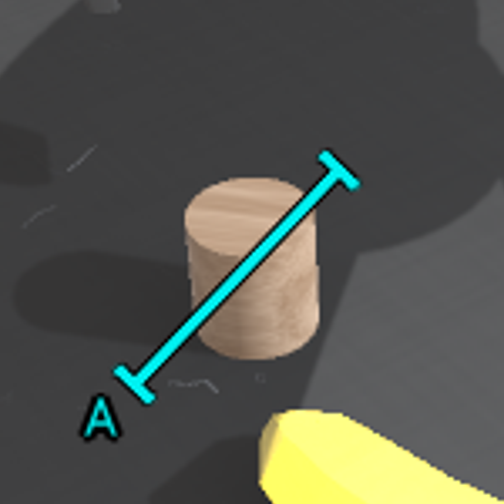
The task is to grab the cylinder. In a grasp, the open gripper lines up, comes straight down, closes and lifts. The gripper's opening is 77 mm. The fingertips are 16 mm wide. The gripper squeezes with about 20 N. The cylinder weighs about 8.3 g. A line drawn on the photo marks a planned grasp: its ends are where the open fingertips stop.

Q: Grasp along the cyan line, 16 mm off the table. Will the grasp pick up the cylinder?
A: Yes.
